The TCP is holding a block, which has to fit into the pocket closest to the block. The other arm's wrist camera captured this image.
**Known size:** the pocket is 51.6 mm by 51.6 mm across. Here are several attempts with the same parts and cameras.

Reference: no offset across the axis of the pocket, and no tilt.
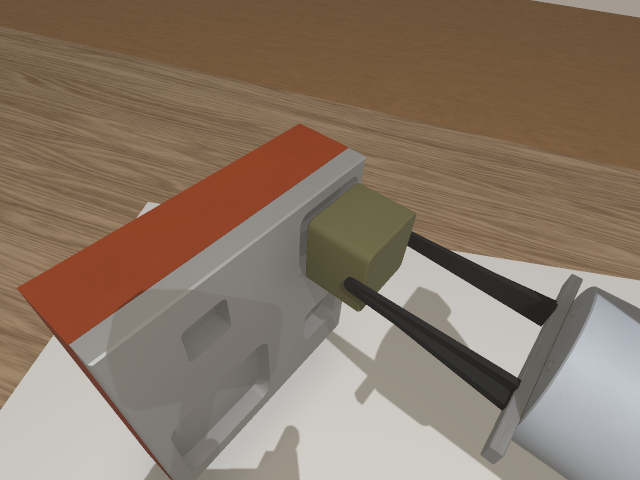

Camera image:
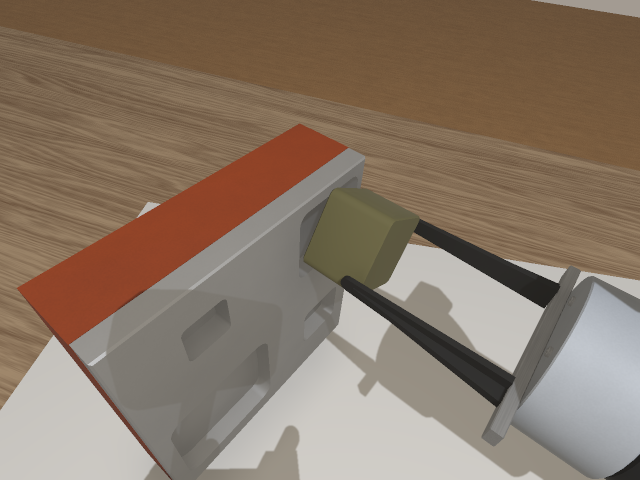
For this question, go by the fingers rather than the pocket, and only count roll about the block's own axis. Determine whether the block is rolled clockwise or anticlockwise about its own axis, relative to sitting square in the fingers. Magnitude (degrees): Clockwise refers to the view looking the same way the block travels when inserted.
Clockwise, 32°

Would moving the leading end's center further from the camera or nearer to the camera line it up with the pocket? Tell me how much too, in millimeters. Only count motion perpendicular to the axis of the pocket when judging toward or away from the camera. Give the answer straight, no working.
Nearer, 5.7 mm

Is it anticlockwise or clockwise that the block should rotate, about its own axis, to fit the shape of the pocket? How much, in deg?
Anticlockwise, 32°

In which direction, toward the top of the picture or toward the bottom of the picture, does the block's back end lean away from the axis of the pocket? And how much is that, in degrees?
0°

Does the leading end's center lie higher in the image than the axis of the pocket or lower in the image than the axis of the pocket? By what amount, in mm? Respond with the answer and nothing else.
Higher, 4.6 mm

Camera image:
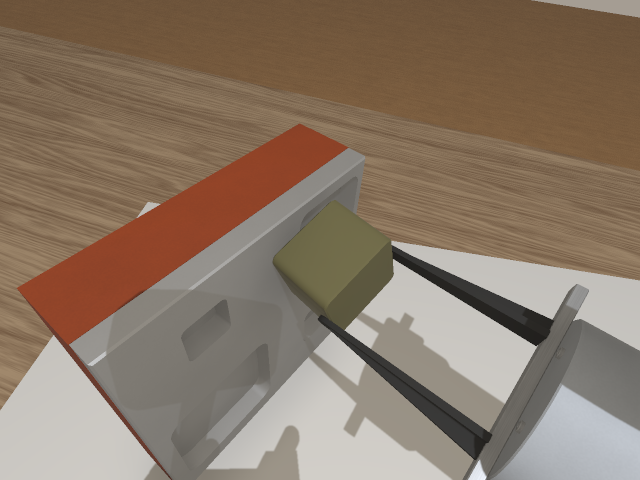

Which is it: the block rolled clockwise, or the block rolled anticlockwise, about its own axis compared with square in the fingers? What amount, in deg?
0°

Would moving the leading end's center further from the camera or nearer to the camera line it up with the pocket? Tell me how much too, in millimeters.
Further, 11.9 mm

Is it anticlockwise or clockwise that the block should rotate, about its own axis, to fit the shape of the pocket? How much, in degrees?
Clockwise, 20°

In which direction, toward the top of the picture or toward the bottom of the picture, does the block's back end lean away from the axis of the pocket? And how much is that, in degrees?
Down, 6°

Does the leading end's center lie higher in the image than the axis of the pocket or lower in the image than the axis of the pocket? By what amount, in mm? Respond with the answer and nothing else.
Lower, 14.5 mm

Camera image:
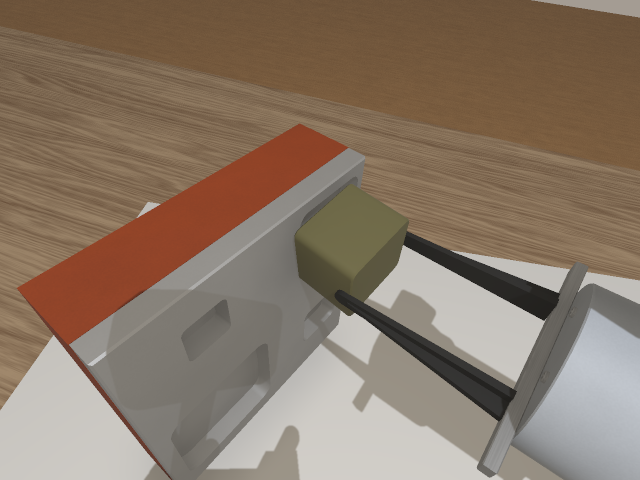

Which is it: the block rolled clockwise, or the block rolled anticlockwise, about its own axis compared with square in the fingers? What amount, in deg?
0°

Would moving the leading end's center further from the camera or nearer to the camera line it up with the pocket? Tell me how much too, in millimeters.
Further, 7.0 mm

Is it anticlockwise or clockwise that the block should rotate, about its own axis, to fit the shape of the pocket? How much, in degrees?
Clockwise, 9°

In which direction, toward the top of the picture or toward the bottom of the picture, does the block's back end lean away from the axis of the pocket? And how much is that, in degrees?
Down, 4°

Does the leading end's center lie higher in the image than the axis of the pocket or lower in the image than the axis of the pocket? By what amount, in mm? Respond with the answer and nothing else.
Lower, 3.0 mm

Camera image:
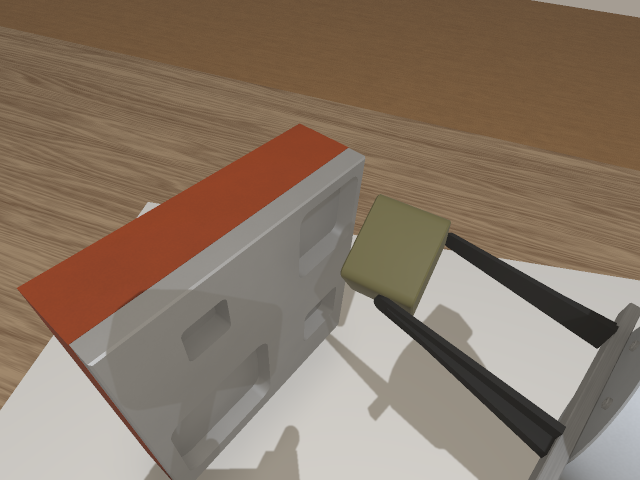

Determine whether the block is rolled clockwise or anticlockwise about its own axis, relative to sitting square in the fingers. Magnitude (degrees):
Anticlockwise, 31°

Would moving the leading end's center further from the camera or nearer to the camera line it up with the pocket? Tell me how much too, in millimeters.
Further, 4.2 mm

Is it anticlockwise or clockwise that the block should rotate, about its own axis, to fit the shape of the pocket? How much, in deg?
Clockwise, 31°

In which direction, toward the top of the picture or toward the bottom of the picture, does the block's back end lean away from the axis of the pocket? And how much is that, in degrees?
Up, 8°

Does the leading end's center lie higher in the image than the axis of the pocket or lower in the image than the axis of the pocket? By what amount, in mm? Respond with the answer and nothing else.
Higher, 2.5 mm

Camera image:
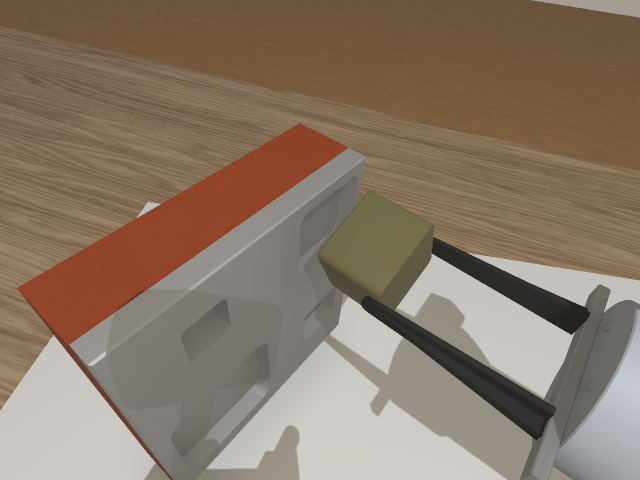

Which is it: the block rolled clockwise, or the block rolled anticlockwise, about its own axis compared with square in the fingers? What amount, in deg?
Anticlockwise, 23°

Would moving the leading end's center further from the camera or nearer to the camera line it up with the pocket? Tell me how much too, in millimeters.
Further, 2.9 mm

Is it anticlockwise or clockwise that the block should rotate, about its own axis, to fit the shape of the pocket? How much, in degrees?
Clockwise, 23°

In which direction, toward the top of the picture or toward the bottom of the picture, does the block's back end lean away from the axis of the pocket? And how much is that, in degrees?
Down, 1°

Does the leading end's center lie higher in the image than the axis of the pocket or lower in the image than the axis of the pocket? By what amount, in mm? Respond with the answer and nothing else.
Higher, 0.7 mm

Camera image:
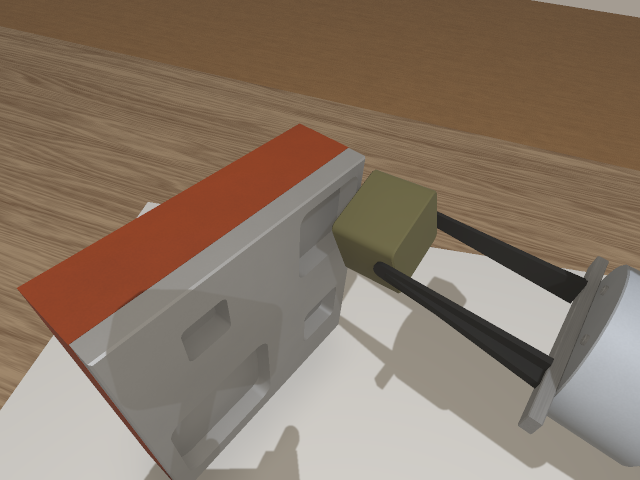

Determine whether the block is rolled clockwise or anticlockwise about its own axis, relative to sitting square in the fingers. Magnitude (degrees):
Anticlockwise, 19°

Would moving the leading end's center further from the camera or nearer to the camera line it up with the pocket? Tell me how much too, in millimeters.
Nearer, 12.1 mm

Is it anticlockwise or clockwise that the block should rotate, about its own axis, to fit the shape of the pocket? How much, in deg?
Clockwise, 18°

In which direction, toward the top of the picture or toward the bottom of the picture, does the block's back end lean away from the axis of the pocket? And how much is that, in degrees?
Up, 5°

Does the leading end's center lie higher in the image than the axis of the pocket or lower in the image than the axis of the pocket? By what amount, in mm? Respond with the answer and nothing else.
Higher, 13.6 mm

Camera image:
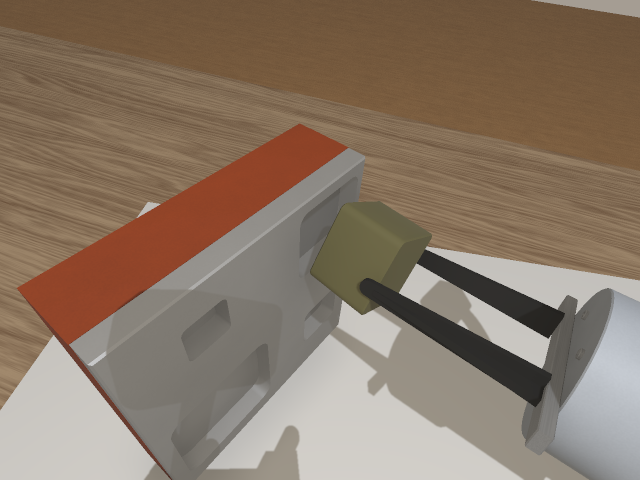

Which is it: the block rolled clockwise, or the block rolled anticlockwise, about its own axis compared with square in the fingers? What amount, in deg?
Clockwise, 13°

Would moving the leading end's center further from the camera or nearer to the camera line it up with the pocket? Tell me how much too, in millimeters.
Nearer, 4.7 mm

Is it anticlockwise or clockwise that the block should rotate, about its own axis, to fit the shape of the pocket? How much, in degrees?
Anticlockwise, 30°

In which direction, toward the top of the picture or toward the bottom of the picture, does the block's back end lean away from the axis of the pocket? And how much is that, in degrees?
Down, 4°

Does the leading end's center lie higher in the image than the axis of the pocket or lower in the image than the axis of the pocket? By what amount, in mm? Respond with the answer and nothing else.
Higher, 1.2 mm
